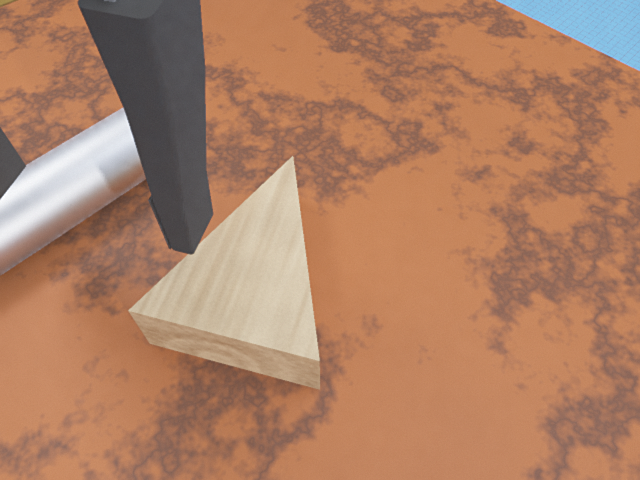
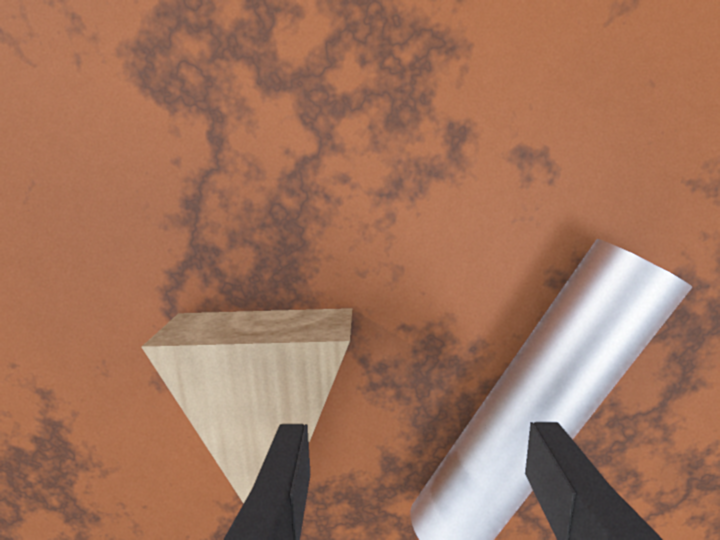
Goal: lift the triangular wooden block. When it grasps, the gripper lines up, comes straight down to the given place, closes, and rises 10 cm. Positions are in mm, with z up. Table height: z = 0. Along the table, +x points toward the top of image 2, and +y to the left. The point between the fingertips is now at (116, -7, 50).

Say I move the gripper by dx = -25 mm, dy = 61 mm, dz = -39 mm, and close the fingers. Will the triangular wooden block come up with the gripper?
Yes

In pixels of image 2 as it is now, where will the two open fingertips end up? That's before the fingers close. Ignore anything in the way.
(178, 434) and (340, 433)

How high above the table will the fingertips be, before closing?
12 mm

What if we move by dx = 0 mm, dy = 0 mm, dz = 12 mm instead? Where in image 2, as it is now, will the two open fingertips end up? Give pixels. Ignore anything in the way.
(303, 479) and (543, 477)

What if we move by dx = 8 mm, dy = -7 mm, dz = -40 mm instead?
(339, 365) and (511, 363)
